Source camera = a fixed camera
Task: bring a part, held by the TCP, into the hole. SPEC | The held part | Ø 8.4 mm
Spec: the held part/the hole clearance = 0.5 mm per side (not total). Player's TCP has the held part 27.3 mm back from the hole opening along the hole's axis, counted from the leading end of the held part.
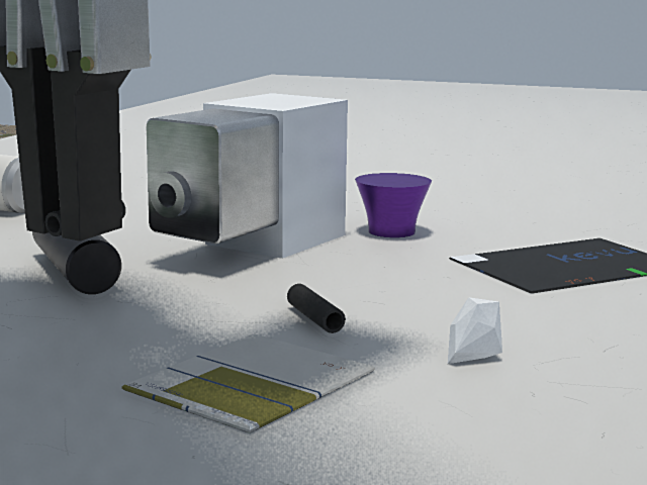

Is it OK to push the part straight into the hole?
Yes. It's lined up and straight, so guide it straight in.
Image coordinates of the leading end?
(117, 208)
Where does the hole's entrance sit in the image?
(166, 195)
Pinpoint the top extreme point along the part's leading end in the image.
(114, 197)
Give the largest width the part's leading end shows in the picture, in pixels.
23 px
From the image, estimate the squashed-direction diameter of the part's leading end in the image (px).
16 px
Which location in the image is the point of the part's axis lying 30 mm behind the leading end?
(55, 223)
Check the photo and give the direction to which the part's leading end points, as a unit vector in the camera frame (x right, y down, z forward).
[0.54, -0.20, 0.82]
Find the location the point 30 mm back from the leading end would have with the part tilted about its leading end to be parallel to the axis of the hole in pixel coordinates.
(55, 223)
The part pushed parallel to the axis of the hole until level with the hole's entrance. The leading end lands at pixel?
(166, 196)
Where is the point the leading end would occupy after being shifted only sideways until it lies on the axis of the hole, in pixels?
(117, 207)
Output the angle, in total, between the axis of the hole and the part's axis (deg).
0°
